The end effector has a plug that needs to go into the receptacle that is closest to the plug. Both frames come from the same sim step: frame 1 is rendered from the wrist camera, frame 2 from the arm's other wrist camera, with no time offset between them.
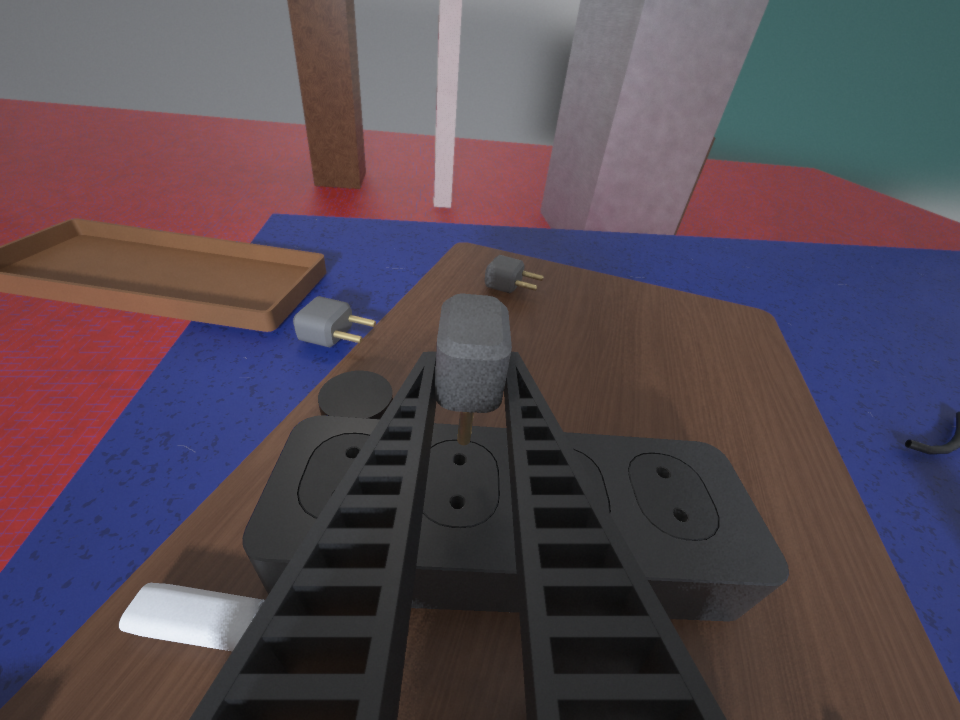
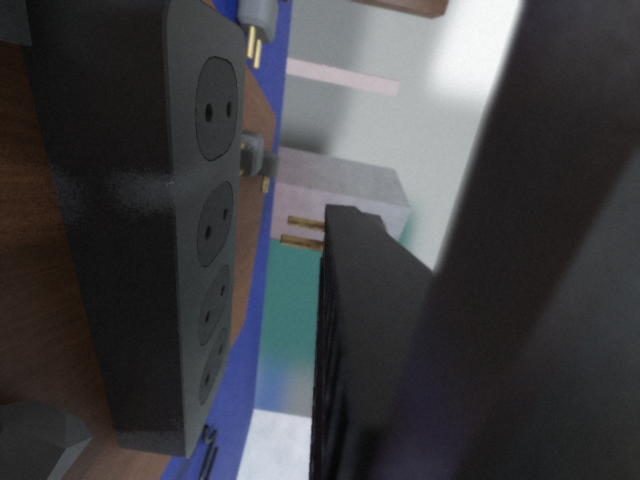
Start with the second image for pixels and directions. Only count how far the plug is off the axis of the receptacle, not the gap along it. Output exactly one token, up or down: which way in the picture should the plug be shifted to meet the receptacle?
down
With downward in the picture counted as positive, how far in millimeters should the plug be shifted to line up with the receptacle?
+2.7 mm
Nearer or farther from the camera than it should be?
farther
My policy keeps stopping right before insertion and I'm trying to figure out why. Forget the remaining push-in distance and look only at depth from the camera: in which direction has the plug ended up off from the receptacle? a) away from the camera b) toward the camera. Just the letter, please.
a
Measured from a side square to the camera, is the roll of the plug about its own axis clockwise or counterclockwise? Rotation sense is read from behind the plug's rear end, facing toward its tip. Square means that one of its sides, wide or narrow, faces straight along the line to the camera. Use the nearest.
counterclockwise
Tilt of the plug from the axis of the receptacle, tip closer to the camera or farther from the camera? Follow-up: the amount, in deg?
0 degrees
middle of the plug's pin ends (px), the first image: [464, 420]
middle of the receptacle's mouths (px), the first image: [458, 479]
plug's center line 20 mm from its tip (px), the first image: [469, 377]
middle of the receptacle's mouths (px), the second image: [217, 222]
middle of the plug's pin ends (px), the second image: [284, 228]
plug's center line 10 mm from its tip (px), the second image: [307, 233]
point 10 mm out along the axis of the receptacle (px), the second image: [242, 227]
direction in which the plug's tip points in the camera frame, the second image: [-0.98, -0.18, -0.04]
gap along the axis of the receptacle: 26.6 mm
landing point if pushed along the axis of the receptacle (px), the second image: [222, 217]
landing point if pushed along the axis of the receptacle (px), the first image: [459, 466]
